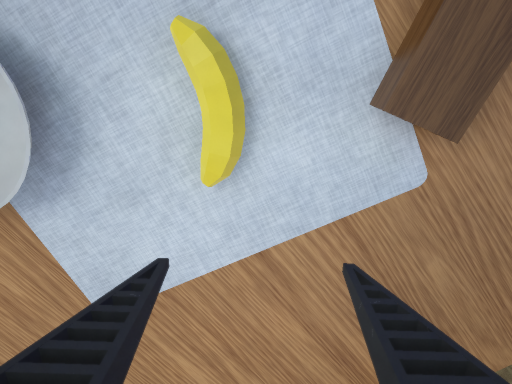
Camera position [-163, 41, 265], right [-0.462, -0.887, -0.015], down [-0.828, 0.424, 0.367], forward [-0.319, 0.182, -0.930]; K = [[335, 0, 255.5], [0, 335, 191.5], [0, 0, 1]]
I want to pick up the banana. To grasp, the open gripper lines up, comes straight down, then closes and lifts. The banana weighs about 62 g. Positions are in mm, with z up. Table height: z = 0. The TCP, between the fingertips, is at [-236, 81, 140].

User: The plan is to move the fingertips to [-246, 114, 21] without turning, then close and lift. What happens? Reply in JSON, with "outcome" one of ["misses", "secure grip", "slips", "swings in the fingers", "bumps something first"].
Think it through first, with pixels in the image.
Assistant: Open fingertips: [179, 203] and [274, 206]
Their height above the table: 21 mm
Way in: clear.
Between the pads: nothing. They close 20 mm to the side of it.
Answer: {"outcome": "misses"}
